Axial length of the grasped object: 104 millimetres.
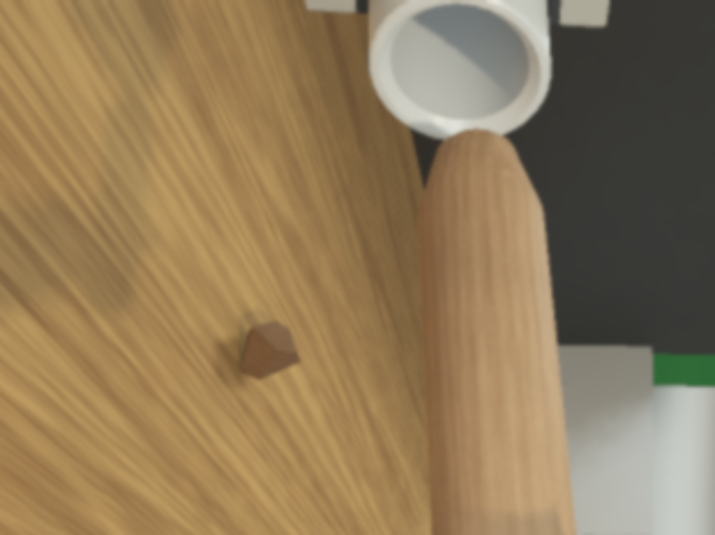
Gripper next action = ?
Swing the grasped object's tail end 2 degrees to the left and 4 degrees away from the viewer, pivoting on its leading end. Move the grasped object 2.4 mm to the left and 4.6 mm toward the viewer. Then push it straight in.
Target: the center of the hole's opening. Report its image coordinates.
(460,76)
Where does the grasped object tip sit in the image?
(476,160)
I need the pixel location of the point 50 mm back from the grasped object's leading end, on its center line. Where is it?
(494,405)
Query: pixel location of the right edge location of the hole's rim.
(529,77)
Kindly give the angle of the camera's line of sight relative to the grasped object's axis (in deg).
46 degrees
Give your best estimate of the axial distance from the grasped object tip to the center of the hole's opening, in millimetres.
14.1 mm
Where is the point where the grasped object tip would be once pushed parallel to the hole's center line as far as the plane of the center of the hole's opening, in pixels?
(474,96)
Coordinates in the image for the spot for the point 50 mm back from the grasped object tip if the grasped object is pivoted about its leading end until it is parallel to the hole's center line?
(483,414)
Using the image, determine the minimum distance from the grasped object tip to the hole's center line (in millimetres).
5.2 mm
